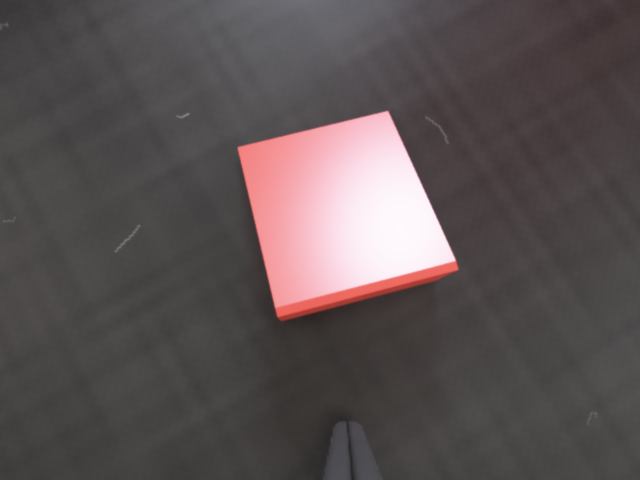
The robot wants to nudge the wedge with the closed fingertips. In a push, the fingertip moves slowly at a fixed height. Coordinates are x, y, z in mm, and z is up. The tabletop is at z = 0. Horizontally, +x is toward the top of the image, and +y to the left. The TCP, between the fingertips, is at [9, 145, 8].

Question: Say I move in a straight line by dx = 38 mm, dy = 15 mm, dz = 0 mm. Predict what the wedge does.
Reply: It slides, and turns clockwise by about 25° (seen from above).
